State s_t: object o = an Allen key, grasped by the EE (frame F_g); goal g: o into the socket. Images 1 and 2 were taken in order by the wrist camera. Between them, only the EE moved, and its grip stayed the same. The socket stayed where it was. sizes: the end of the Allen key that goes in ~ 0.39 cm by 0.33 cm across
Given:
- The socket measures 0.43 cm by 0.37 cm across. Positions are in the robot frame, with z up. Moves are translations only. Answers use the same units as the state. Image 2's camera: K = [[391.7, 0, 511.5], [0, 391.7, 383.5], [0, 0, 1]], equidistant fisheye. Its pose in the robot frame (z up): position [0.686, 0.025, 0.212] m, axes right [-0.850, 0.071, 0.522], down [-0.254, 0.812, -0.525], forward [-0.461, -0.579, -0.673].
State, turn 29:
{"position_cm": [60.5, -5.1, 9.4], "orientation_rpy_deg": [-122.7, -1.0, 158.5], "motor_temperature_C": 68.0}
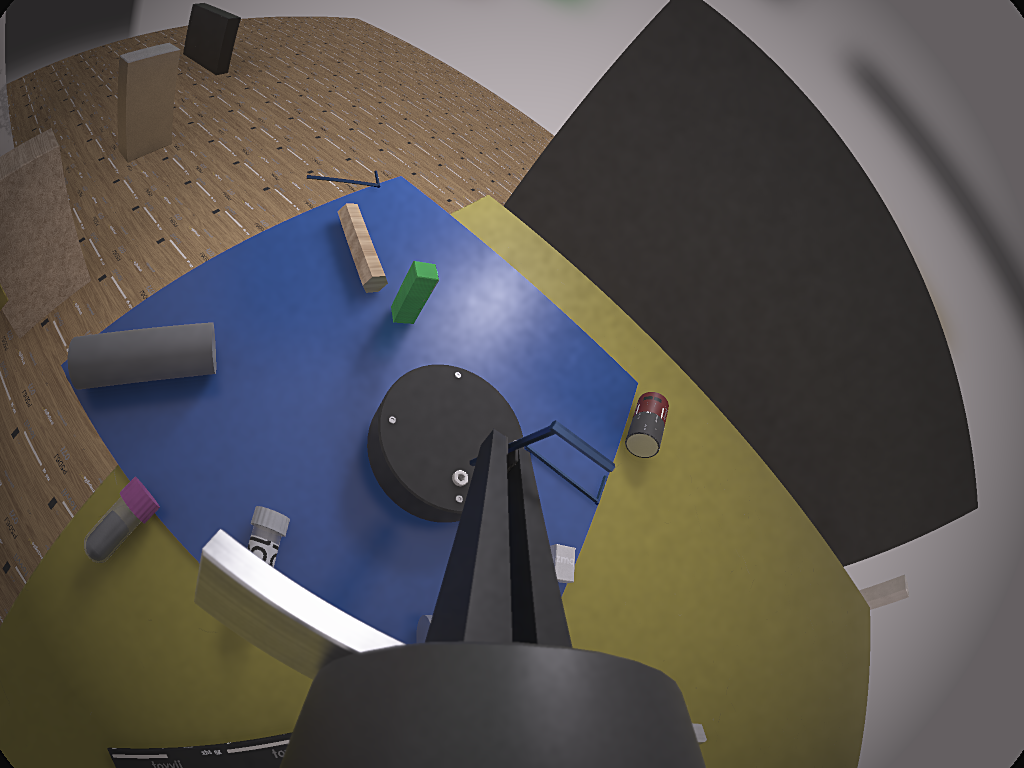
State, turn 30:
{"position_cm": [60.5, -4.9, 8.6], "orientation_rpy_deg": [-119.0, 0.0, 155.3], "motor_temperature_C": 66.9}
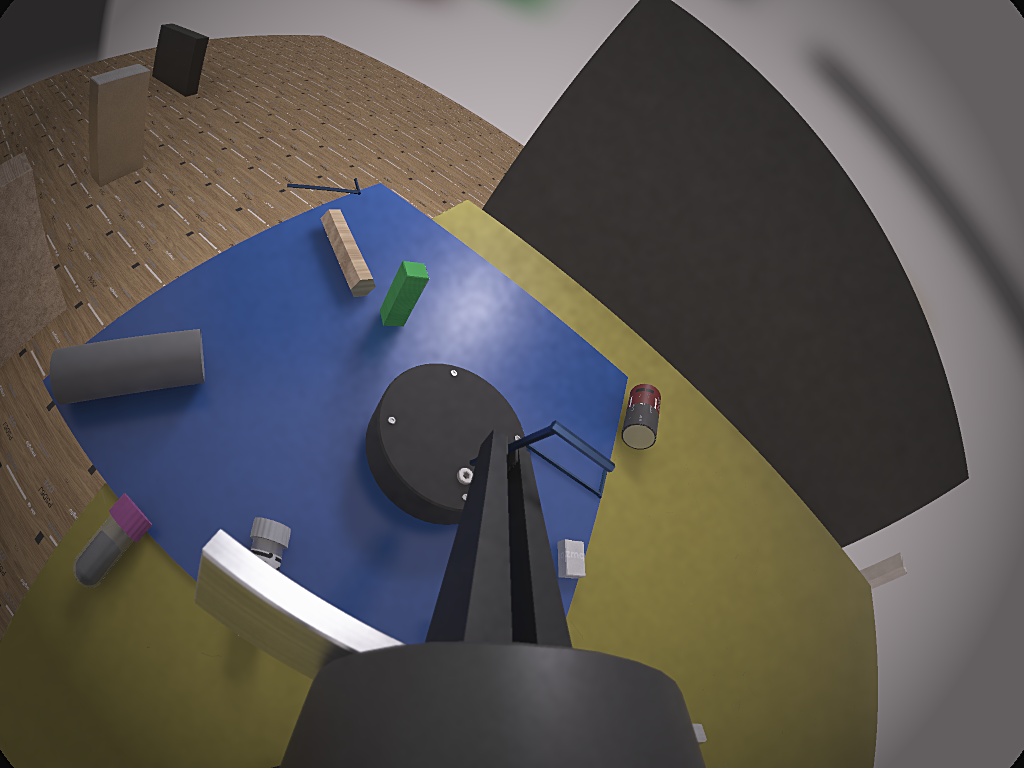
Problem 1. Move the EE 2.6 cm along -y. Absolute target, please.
[60.5, -7.5, 8.6]
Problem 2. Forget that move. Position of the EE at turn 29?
[60.5, -5.1, 9.4]
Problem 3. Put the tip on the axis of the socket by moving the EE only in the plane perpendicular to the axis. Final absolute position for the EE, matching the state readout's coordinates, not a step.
[59.9, -5.0, 8.6]
